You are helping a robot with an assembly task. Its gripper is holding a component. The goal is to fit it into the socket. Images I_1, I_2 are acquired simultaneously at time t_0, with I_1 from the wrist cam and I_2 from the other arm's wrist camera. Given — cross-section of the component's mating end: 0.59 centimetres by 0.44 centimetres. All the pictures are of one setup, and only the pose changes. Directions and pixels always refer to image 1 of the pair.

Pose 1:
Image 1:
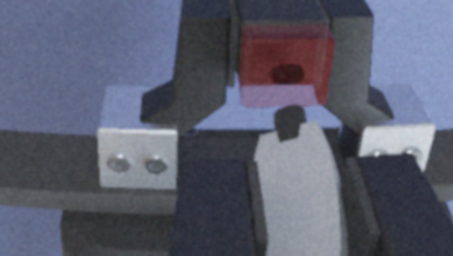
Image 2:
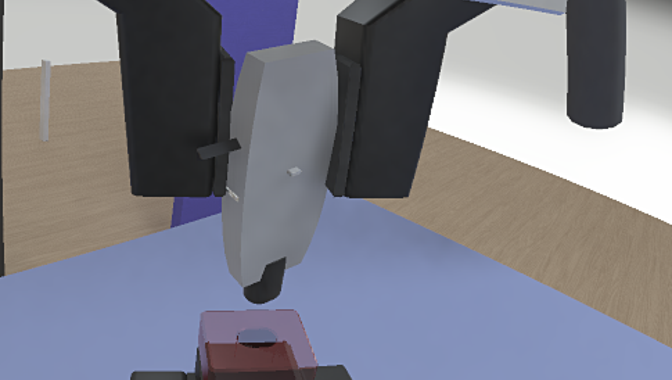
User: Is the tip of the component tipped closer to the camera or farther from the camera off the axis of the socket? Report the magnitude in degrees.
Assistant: closer, 10°

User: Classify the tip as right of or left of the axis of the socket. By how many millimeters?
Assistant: left, 1.4 mm

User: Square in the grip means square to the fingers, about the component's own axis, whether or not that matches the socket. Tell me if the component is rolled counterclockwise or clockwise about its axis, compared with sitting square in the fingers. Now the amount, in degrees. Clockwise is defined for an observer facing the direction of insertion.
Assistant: counterclockwise, 25°

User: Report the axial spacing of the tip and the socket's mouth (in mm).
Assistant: 9.9 mm

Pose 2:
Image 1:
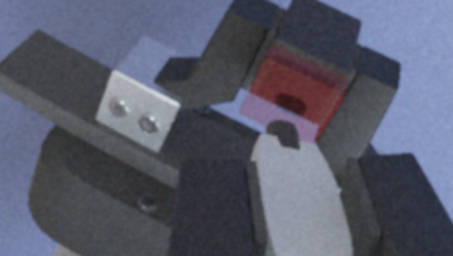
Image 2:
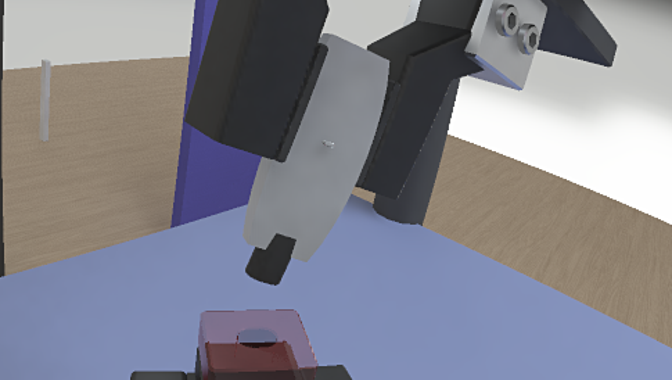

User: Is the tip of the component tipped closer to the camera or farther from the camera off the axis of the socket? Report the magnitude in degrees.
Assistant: farther, 6°

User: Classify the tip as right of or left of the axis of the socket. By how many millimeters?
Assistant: right, 0.1 mm

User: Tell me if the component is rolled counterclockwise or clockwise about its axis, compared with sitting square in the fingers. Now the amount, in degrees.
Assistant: clockwise, 16°

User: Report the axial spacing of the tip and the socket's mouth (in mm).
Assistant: 10.0 mm

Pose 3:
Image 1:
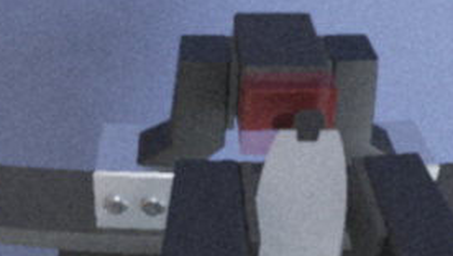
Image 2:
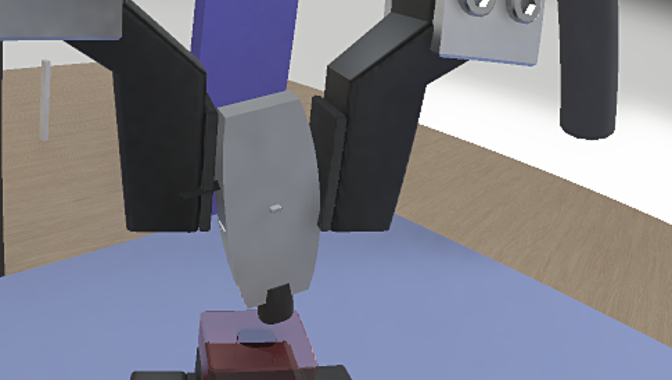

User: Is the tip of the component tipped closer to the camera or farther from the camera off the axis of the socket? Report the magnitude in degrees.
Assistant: closer, 4°

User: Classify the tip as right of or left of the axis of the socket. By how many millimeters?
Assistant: right, 4.1 mm

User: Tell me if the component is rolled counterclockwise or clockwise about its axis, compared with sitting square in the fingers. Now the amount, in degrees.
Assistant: counterclockwise, 10°

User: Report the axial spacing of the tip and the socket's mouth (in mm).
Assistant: 2.2 mm
